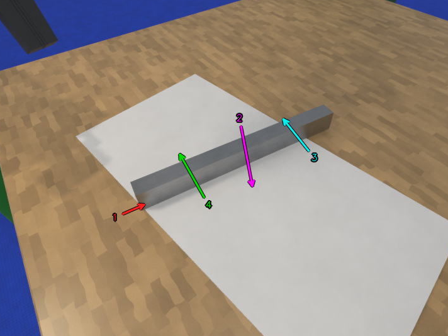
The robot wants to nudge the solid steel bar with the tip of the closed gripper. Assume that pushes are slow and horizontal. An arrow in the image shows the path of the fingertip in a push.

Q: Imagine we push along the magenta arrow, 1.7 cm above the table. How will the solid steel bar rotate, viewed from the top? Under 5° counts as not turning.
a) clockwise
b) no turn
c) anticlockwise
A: a
